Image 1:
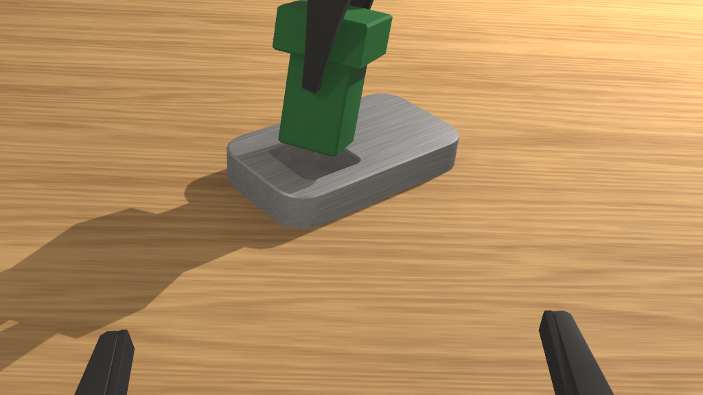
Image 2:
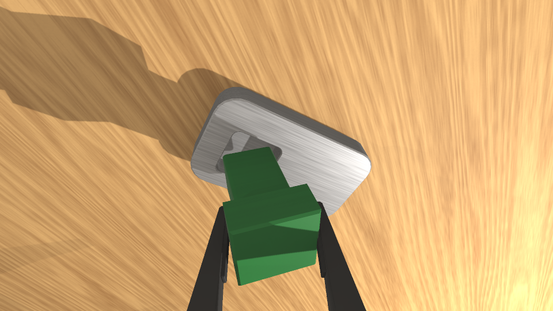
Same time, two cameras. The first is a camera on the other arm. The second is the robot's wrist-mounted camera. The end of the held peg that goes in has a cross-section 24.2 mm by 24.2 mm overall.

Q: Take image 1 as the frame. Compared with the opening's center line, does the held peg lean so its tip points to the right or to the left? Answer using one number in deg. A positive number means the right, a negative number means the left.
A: -6
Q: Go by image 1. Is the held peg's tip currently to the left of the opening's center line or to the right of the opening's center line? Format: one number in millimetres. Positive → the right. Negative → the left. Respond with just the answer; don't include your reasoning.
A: 0.4
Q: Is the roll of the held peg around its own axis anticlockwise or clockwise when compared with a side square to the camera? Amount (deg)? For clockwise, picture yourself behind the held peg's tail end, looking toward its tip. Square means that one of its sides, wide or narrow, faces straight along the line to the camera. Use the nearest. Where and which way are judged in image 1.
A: Clockwise, 17 degrees
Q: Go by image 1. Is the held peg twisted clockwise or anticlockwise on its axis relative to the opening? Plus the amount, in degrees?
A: Anticlockwise, 30 degrees
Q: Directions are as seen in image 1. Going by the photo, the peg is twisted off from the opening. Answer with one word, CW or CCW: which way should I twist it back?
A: CW
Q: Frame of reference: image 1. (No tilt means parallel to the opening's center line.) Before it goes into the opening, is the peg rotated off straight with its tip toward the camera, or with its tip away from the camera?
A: It's rotated with its tip toward the camera.
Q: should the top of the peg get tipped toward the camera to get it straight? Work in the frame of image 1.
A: yes
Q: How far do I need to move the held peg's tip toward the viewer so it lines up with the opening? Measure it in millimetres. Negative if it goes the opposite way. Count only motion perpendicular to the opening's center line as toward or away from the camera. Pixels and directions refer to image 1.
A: -0.4
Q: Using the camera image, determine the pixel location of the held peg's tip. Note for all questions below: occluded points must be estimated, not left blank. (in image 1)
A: [316, 141]
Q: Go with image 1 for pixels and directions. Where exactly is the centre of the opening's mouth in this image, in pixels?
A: [314, 155]
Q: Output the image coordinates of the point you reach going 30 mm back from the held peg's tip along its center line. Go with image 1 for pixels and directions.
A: [328, 67]
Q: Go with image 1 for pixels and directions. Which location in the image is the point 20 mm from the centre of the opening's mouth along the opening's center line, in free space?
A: [317, 110]
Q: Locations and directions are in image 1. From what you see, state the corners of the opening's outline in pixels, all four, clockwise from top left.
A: [266, 150], [320, 132], [363, 160], [308, 181]
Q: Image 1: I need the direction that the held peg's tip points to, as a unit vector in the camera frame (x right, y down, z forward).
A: [-0.17, 0.91, 0.38]
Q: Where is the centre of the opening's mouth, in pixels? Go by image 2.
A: [248, 160]
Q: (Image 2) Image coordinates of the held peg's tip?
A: [248, 168]
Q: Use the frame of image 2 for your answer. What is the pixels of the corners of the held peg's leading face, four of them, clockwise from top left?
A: [223, 155], [269, 146], [270, 180], [228, 189]
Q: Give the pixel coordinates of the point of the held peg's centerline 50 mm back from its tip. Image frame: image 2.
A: [276, 247]
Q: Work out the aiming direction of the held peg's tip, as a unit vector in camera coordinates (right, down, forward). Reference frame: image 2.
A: [-0.29, -0.57, 0.77]
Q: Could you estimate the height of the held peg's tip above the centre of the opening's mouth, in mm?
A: 6.7 mm
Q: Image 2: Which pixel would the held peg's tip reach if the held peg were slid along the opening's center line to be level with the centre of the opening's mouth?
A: [248, 161]
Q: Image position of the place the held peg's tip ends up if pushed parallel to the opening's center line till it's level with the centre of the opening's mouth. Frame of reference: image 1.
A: [315, 156]
